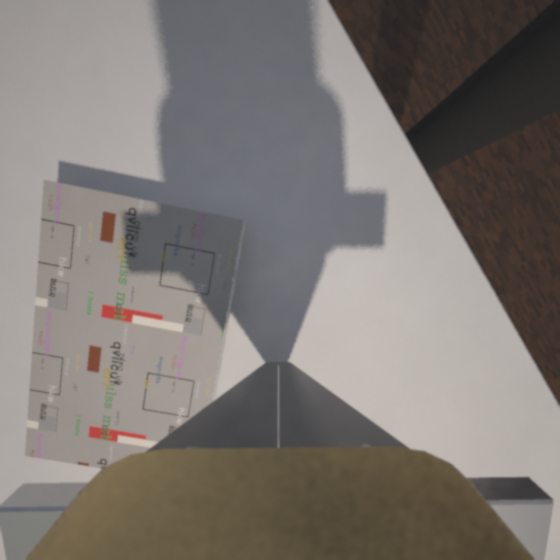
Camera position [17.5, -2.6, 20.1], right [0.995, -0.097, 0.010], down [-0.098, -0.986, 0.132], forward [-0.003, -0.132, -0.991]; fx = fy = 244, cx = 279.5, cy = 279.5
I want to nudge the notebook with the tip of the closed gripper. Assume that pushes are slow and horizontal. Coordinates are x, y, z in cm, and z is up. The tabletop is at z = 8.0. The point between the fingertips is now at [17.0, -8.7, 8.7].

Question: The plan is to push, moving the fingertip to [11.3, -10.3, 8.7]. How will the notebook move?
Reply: It slides, and turns clockwise by about 20° (seen from above).

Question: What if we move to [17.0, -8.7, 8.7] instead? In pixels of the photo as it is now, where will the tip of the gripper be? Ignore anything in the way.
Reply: [278, 371]

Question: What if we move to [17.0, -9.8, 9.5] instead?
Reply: [280, 402]

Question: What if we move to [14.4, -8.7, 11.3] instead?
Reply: [213, 412]

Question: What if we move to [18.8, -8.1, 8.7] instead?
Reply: [314, 355]
